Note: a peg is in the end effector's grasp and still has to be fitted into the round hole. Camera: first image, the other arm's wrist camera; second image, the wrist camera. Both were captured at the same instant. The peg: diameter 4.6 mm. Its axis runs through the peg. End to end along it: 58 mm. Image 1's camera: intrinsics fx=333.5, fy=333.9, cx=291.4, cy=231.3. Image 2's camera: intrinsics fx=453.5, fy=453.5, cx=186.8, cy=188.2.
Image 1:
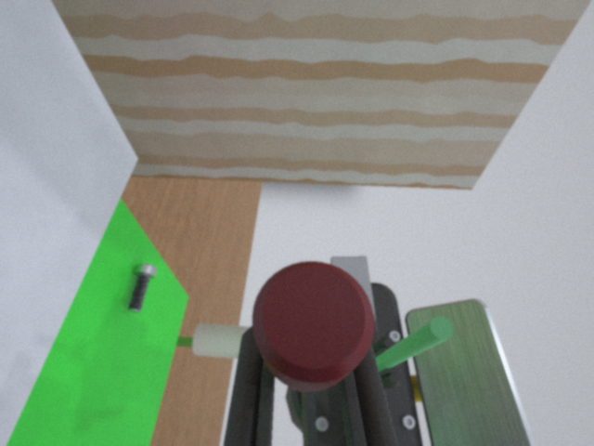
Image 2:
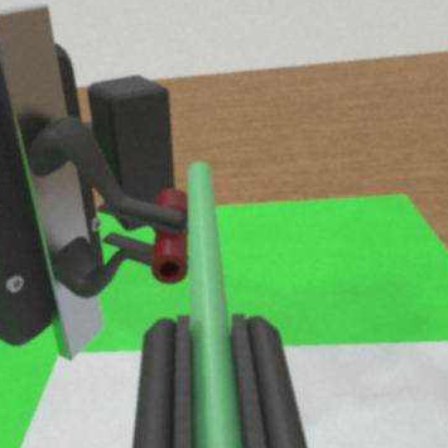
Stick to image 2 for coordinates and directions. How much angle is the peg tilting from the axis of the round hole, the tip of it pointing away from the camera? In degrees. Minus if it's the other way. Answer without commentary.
-1

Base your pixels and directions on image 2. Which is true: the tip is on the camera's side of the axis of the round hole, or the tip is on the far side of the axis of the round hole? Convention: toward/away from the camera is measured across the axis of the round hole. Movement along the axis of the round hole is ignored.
camera's side

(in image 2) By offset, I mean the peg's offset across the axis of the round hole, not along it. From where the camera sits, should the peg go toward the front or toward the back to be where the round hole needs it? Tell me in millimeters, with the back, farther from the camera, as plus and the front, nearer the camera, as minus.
+28.5 mm
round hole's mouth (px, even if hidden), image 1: (303, 363)
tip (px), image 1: (441, 327)
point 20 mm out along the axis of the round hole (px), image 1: (300, 377)
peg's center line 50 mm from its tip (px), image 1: (379, 364)
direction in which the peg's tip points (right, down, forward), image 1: [0.02, -0.49, -0.87]
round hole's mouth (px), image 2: (169, 269)
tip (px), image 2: (199, 172)
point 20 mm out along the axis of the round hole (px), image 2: (166, 334)
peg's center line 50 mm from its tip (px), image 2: (215, 407)
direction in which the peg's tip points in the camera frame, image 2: [-0.01, -0.49, 0.87]
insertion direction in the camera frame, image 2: [0.00, -0.47, 0.88]
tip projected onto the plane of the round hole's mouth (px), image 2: (198, 159)
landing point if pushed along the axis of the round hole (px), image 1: (454, 319)
